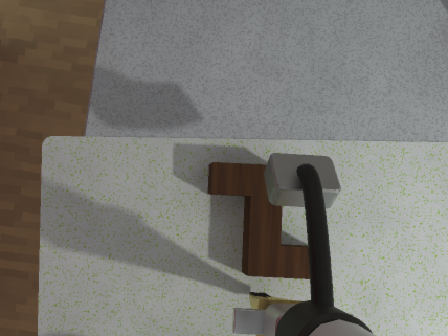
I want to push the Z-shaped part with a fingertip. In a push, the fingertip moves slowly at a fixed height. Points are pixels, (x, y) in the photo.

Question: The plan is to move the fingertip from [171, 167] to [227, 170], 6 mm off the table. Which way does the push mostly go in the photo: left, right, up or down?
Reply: right

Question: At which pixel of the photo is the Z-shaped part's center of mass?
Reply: [262, 220]

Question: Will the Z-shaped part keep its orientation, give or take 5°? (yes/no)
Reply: no
